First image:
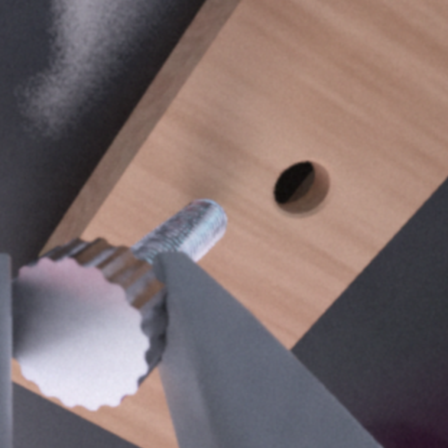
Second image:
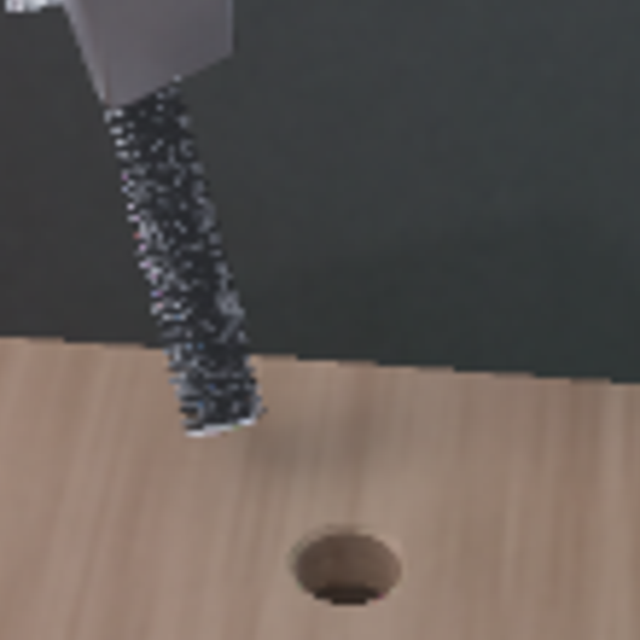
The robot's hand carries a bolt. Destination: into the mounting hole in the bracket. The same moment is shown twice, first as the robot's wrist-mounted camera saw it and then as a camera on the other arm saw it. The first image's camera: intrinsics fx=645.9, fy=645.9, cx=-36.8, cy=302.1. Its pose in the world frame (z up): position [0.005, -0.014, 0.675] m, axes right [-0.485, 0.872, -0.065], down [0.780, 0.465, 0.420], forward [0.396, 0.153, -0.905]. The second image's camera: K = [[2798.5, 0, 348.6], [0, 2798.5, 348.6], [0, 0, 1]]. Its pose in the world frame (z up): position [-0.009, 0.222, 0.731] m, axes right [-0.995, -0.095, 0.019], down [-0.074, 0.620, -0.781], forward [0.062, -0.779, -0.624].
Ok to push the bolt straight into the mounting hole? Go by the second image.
No. Tilt the bolt's rear end 14° right and 30° closer to the camera, pivoting on its tip. Move the bolt 10.9 mm right and 13.7 mm closer to the camera. Then slide it straight in.

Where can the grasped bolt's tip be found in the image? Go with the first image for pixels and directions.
[204, 220]

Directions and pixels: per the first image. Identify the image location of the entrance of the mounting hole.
[303, 188]

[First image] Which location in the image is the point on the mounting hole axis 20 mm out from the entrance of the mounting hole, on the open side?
[361, 225]

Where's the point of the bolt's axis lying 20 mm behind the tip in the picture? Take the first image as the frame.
[159, 258]

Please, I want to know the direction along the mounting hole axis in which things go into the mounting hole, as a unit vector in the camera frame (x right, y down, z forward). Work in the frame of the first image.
[0.06, -0.42, 0.91]

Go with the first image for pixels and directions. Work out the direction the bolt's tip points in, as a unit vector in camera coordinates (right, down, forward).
[0.59, -0.37, 0.72]

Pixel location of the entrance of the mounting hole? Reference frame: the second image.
[348, 563]

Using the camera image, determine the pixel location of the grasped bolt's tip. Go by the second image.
[225, 425]

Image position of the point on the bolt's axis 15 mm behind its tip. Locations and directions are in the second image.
[185, 263]

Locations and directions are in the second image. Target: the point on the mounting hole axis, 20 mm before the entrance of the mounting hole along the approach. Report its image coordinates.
[353, 385]

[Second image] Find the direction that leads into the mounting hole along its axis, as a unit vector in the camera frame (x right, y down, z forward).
[-0.02, 0.78, 0.62]

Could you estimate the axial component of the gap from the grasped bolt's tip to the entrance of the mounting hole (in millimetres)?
4.0

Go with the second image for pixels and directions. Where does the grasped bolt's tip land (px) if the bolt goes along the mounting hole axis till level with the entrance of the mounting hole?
[226, 459]

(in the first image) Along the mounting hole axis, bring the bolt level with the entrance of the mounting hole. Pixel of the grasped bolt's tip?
[197, 213]

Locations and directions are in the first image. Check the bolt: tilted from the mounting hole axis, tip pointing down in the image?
no

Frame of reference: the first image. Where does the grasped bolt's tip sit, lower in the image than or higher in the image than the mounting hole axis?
lower
